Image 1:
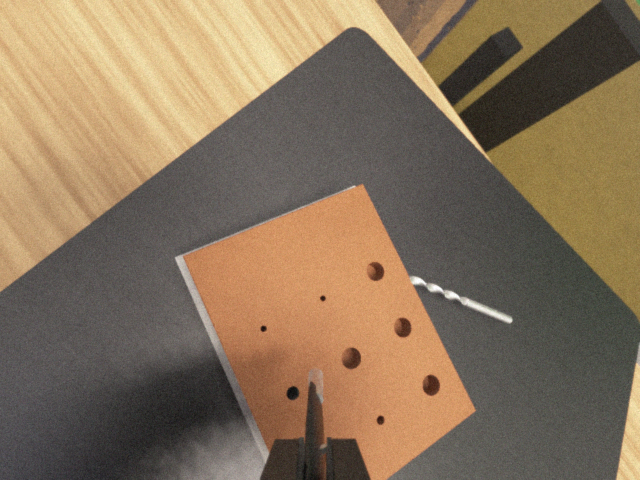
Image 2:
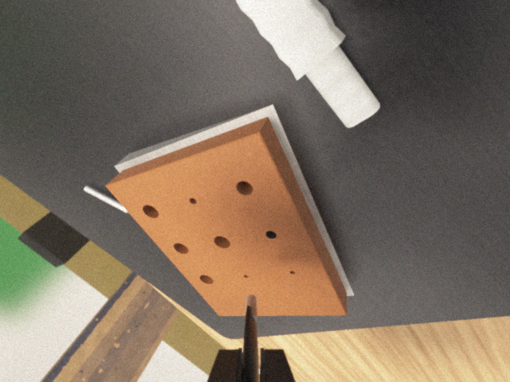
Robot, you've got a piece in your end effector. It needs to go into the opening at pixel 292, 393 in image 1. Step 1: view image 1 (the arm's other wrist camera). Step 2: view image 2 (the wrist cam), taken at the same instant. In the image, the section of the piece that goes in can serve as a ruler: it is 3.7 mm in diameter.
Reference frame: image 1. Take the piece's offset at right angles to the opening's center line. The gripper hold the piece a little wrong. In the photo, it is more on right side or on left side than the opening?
Right side

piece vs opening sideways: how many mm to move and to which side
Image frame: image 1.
1.8 mm, left

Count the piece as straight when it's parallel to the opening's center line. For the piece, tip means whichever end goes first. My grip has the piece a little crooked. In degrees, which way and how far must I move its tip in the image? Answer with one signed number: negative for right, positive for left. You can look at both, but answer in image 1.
13°

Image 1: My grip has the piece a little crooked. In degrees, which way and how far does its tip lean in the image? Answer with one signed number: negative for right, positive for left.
-13°

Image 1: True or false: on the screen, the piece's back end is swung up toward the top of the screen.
False

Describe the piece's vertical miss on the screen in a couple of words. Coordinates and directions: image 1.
Too far up
